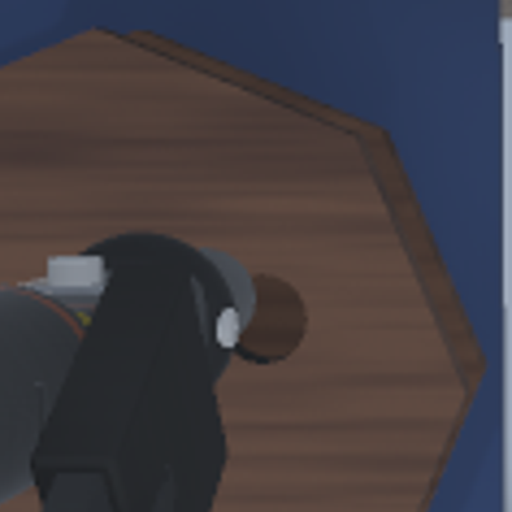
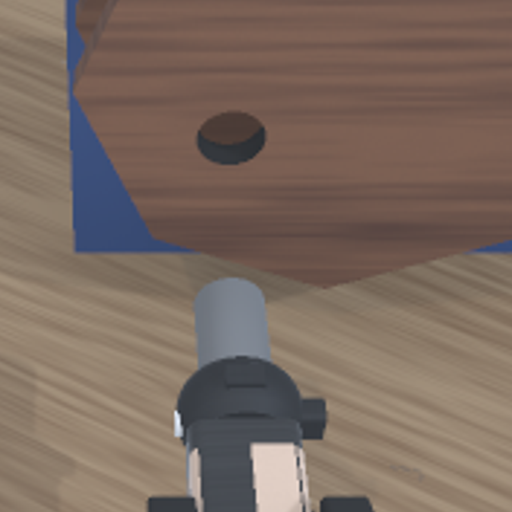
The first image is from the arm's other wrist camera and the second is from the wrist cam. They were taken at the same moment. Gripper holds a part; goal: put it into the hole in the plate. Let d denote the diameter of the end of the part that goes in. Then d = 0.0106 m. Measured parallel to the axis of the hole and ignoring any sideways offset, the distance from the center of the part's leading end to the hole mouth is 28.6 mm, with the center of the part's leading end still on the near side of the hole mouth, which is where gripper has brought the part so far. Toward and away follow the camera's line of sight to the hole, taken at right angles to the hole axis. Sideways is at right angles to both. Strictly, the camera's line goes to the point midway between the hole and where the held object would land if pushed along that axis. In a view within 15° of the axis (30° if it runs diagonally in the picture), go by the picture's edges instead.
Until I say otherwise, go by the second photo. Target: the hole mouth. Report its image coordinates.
(231, 138)
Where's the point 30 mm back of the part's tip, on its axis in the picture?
(243, 464)
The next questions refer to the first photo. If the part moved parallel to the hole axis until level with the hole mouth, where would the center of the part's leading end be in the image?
(272, 266)
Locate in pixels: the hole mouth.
(261, 319)
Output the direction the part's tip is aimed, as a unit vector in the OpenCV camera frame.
[0.03, -0.09, 1.00]
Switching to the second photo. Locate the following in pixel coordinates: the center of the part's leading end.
(228, 300)
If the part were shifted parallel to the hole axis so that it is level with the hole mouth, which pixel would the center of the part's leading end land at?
(219, 169)
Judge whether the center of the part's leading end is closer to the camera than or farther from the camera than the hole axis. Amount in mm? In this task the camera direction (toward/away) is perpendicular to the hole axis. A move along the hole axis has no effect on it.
Farther, 6.3 mm
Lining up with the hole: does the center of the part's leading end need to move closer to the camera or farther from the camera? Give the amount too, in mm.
Closer, 6.3 mm
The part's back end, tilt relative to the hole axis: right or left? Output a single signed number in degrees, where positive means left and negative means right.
-1
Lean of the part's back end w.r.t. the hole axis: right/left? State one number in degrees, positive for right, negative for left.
1
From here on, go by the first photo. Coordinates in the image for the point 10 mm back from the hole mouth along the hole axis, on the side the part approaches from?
(240, 331)
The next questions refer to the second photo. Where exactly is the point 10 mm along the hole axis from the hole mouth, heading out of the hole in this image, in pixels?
(234, 182)
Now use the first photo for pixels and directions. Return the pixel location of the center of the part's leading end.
(207, 296)
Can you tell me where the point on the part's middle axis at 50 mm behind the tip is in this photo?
(26, 376)
